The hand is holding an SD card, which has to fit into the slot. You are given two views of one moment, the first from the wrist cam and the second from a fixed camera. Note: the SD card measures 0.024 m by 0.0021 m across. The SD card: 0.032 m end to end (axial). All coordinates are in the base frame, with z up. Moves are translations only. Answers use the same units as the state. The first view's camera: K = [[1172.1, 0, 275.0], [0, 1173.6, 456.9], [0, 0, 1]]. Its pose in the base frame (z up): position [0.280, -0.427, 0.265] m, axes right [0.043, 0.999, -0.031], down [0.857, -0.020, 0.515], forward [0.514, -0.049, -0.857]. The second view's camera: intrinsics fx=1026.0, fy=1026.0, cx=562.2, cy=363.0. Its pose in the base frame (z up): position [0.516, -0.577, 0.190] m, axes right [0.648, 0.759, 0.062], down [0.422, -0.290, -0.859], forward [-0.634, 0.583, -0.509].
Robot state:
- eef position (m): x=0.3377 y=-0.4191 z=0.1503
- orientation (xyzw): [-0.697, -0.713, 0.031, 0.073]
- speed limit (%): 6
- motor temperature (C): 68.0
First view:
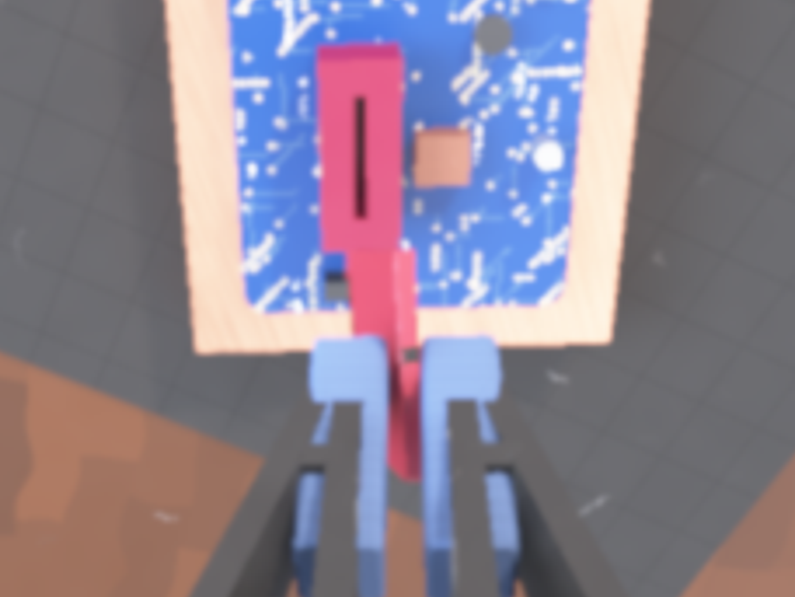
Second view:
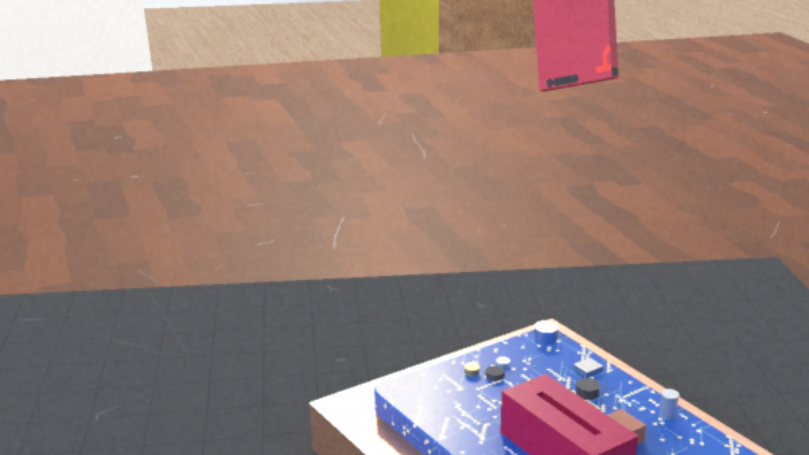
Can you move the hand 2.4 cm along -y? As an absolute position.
x=0.3377 y=-0.4431 z=0.1503

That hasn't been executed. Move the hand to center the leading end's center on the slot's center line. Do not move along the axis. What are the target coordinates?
x=0.3399 y=-0.4163 z=0.1503
